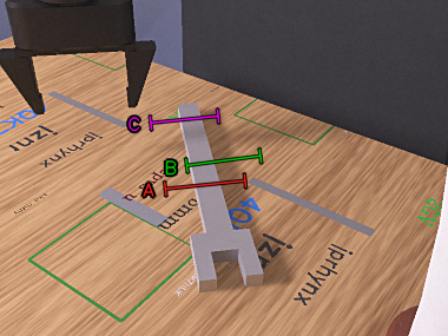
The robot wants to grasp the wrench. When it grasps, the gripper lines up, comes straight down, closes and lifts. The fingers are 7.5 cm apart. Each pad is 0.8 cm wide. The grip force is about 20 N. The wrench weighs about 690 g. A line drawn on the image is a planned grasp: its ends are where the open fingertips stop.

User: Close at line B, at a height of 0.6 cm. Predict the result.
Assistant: It swings in the fingers, since they grip too far from its center of mass.
